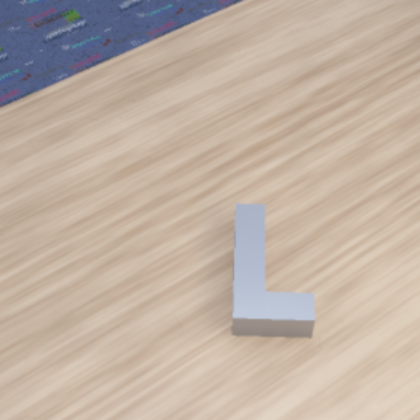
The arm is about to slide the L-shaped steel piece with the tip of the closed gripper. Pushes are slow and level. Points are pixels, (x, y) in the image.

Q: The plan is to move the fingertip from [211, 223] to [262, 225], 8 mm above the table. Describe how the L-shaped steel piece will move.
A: It slides, and turns clockwise by about 30° (seen from above).

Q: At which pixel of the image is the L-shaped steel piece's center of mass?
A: [258, 278]

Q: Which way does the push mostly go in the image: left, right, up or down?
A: right
